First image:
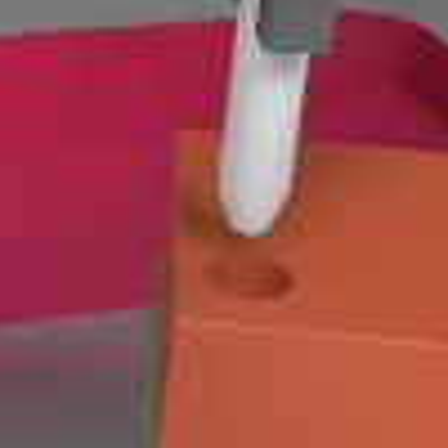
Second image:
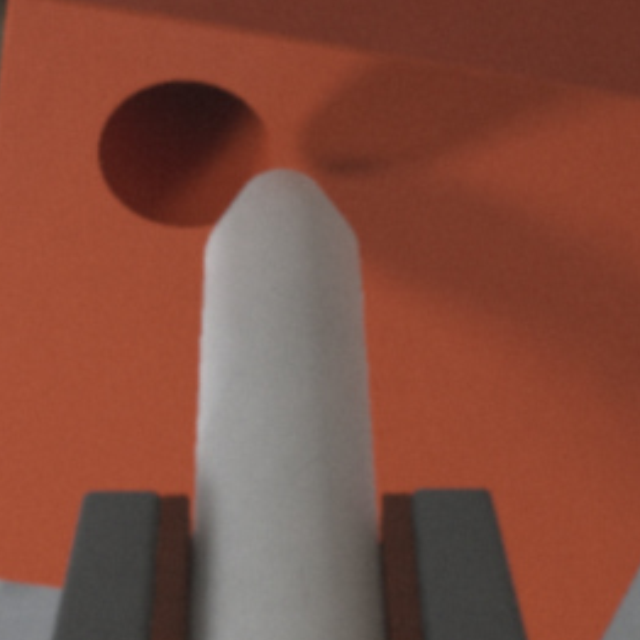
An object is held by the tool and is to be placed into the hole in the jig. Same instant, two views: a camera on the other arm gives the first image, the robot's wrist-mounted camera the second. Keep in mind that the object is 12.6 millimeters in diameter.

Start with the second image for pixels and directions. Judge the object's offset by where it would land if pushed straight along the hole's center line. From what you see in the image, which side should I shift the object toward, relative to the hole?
The left

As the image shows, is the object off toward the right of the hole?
Yes

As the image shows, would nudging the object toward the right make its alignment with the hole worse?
Yes

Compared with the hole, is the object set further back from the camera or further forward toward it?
Further back

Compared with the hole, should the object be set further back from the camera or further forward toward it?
Further forward

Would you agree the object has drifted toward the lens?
No
